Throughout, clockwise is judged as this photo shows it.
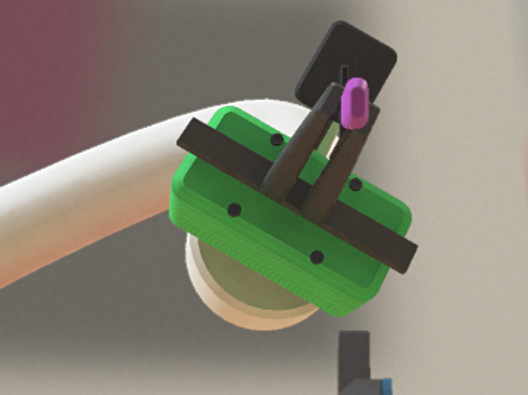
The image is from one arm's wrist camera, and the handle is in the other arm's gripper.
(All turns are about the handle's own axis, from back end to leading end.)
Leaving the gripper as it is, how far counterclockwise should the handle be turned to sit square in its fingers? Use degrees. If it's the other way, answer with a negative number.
-29.6
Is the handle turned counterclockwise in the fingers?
yes
